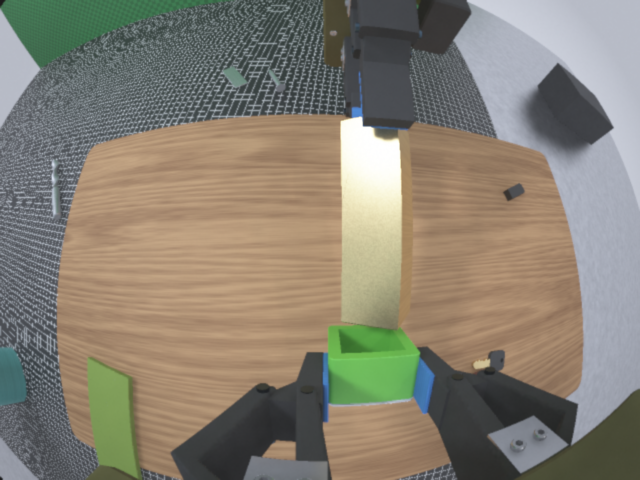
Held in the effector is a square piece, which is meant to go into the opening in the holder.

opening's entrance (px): (369, 338)
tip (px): (377, 318)
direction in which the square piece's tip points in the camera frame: [0.00, 1.00, 0.03]
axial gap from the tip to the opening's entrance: 9.2 mm
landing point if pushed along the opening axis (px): (376, 335)

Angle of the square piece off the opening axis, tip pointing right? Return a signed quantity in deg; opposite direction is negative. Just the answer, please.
0

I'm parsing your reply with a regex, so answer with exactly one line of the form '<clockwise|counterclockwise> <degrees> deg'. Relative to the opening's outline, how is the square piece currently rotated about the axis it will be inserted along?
clockwise 29 deg

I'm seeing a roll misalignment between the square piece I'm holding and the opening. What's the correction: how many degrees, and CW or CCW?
29° CCW

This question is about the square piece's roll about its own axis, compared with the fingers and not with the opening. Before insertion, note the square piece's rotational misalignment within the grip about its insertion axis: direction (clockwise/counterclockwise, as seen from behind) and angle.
Clockwise, 29°

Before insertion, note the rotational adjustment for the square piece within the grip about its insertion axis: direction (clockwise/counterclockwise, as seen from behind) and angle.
Counterclockwise, 29°

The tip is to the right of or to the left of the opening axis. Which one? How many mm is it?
right, 3.6 mm

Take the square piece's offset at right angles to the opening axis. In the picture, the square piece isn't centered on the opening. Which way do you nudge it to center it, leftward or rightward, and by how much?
Leftward, 3.6 mm

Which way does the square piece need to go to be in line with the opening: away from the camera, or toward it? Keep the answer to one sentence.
It needs to go toward the camera.

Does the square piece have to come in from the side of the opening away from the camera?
Yes

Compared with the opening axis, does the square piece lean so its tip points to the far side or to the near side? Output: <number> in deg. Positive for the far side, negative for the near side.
0
